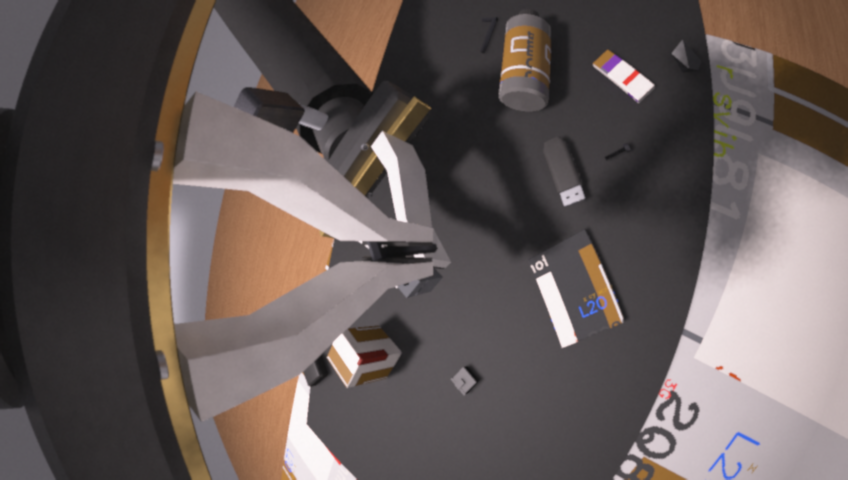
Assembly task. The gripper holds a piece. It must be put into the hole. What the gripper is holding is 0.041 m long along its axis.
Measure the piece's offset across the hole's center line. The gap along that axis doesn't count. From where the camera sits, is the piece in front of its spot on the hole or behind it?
in front
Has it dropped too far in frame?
No
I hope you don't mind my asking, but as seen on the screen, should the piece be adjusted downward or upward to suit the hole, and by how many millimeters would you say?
Downward, 13.6 mm
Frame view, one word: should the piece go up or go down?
down
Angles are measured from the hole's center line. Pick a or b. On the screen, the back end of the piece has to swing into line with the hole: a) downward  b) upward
b
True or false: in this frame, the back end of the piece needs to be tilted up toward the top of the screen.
True
